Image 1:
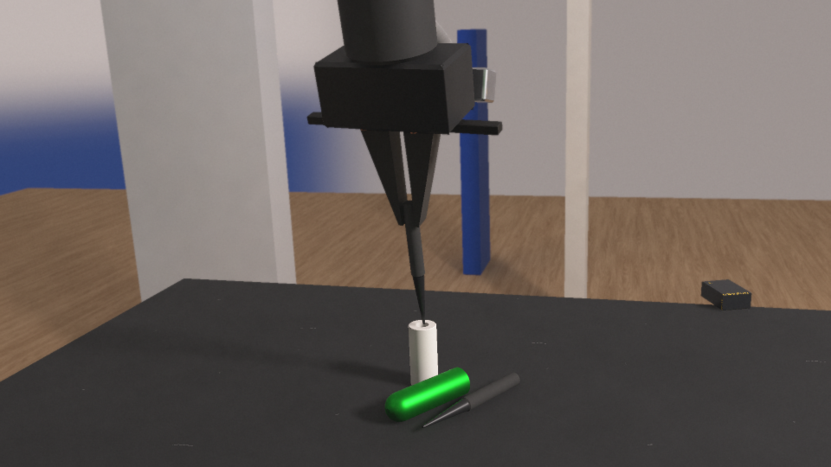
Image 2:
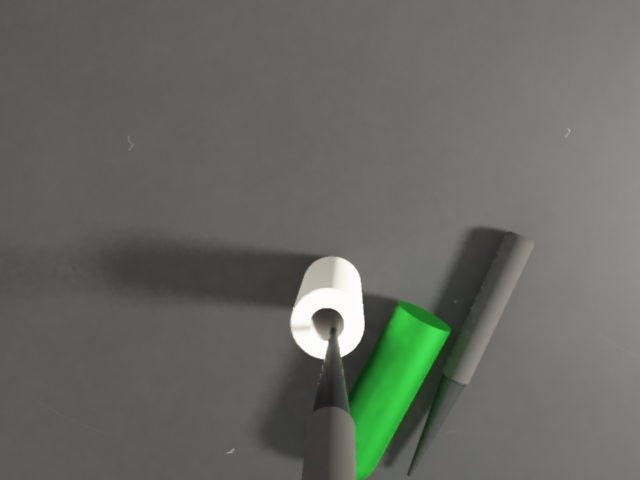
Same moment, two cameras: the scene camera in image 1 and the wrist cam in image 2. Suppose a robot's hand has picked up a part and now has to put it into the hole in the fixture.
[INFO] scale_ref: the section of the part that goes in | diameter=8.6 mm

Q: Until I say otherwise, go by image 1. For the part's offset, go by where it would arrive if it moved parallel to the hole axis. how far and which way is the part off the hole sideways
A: 1.3 mm right
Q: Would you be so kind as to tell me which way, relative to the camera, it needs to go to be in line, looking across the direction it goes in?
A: Away from the camera
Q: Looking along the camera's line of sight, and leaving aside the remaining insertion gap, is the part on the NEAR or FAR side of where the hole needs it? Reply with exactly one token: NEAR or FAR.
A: NEAR
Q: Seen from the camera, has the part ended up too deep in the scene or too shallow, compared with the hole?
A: Too shallow
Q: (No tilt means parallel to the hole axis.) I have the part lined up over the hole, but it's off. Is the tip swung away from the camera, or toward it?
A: Away from the camera.
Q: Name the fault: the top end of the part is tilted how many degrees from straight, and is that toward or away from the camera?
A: 10 degrees toward the camera
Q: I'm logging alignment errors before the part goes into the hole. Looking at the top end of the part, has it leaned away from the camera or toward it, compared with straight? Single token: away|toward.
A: toward
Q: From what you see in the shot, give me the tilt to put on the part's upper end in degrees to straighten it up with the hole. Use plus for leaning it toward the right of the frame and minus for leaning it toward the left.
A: 4°
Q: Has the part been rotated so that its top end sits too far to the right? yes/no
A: no
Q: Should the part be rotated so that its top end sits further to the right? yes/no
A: yes
